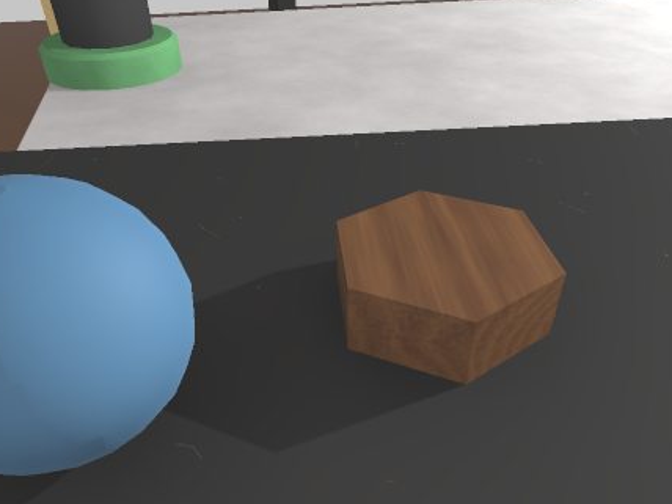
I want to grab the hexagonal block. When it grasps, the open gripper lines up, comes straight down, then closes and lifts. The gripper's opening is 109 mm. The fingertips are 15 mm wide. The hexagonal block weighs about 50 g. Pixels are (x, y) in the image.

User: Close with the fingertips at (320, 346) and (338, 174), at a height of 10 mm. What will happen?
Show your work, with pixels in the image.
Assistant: Way in: clear.
The fingers overlap it by 14 mm from their tips.
They only catch its edge, so the first finger pushes it aside.
Answer: A finger catches its edge, and pushes it aside.
